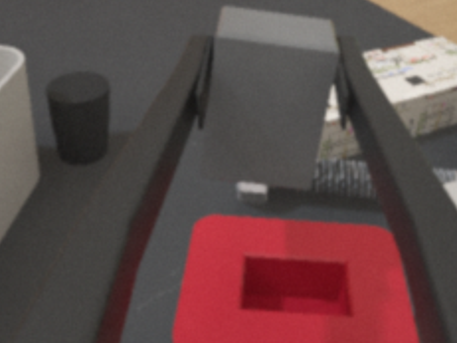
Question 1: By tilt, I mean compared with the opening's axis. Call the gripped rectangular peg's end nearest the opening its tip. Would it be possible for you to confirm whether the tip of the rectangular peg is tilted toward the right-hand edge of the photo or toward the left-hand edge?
It is tilted toward the left-hand edge.
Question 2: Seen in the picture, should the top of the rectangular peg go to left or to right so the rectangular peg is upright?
left
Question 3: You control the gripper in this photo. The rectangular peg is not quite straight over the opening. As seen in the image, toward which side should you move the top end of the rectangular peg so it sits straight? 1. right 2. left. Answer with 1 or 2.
2
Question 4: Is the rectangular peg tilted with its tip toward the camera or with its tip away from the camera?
It's tilted 2° with its tip toward the camera.
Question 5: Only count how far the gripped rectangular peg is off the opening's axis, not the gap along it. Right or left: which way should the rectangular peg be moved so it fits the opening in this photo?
right
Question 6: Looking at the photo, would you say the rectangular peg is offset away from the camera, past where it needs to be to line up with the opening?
Yes
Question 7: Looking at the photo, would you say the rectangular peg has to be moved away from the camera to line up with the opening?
No
